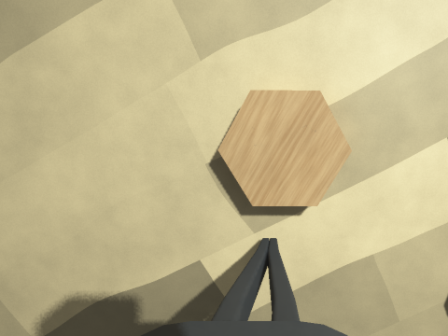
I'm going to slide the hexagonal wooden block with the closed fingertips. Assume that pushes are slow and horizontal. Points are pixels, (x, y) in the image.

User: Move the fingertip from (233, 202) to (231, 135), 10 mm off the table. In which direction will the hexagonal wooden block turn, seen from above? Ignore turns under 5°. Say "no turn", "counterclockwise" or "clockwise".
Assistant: clockwise
